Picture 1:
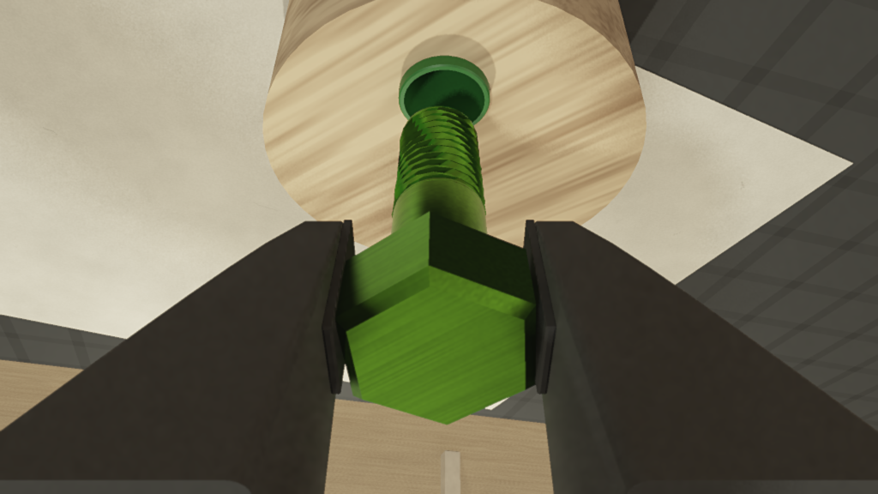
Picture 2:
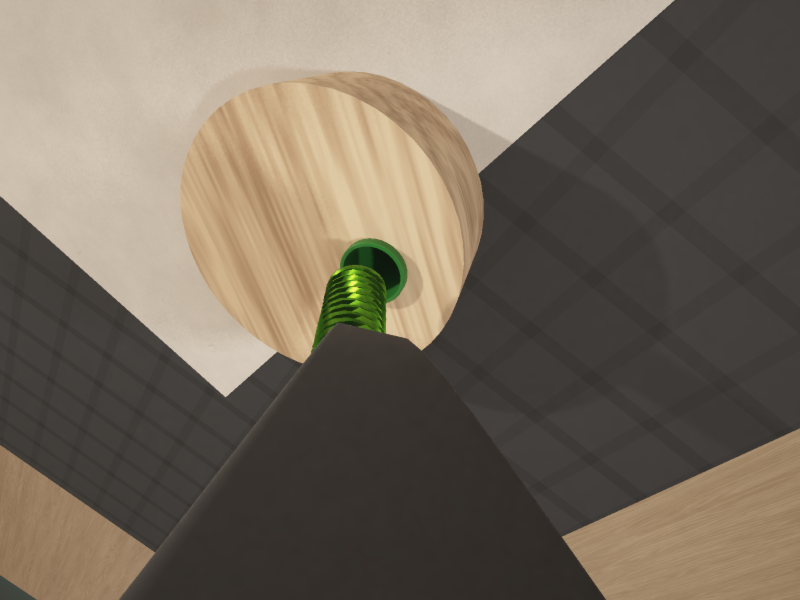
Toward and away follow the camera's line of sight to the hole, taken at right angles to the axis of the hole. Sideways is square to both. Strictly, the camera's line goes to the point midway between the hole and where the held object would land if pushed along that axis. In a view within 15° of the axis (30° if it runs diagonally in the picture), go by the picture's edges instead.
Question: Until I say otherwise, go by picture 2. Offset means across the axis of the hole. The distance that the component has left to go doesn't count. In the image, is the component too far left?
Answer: Yes
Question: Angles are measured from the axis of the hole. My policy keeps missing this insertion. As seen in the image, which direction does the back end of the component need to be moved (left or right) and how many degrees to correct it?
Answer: Left, 17 degrees
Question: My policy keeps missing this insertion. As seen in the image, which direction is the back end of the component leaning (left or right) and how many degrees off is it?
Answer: Right, 17 degrees
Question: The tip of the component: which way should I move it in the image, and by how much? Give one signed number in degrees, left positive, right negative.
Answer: -17°
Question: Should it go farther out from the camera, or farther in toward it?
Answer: Farther out from the camera, 1 mm.
